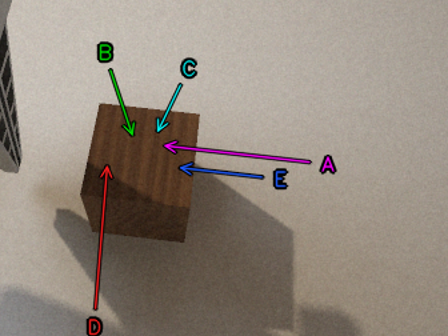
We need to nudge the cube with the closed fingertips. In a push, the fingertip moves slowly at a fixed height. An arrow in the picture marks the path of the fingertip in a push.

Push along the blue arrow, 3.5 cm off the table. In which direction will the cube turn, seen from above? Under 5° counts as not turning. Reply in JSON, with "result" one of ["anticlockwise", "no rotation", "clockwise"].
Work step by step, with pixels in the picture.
The push goes from [262, 177] to [180, 167].
In the picture, it goes mostly left.
The center of mass is at [143, 175]. Projected to the push's height, it's at [142, 158].
The push's line passes through the center of mass.
Pushing left, through the center of mass, slides it with almost no turn.
Answer: {"result": "no rotation"}
